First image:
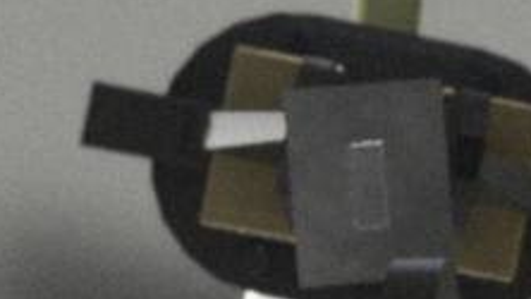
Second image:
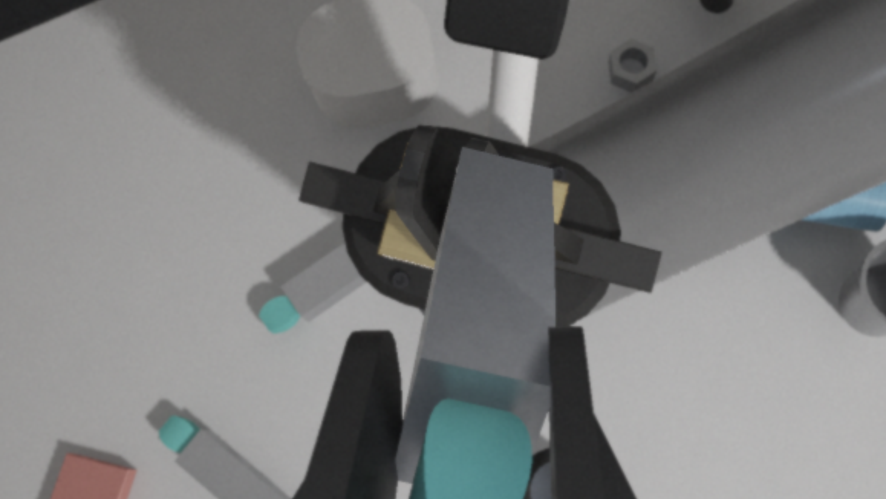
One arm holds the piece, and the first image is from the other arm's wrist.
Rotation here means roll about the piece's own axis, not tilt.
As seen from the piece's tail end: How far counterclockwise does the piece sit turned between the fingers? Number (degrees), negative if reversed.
-16.0
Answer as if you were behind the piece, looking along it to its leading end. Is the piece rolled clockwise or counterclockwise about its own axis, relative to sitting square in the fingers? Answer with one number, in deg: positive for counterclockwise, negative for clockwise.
-16.0
